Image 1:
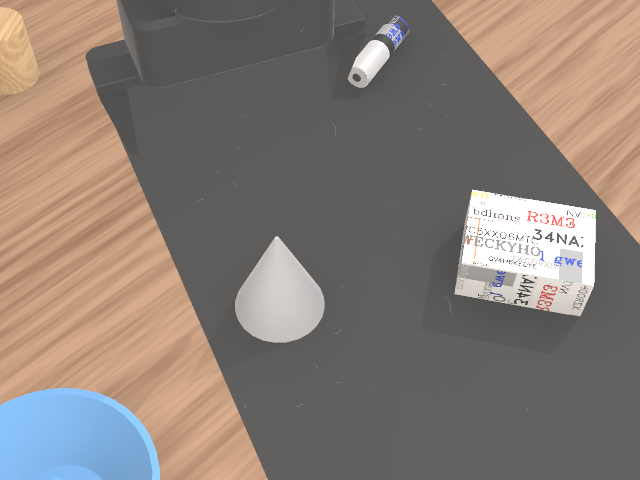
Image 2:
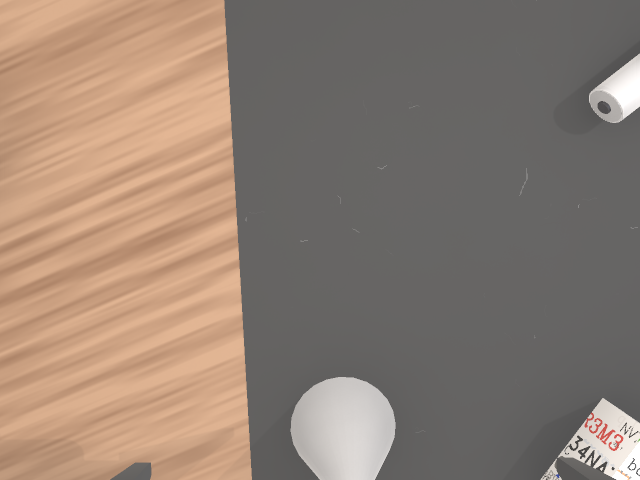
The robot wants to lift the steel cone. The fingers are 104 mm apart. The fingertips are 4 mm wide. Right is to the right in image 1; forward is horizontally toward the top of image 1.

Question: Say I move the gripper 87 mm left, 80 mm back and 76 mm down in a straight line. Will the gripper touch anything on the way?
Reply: No
